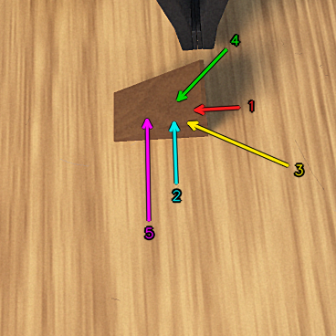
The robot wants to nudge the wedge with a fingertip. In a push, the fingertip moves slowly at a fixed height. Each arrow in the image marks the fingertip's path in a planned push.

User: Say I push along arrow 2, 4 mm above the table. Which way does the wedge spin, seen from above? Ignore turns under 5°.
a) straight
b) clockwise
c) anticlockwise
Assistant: a
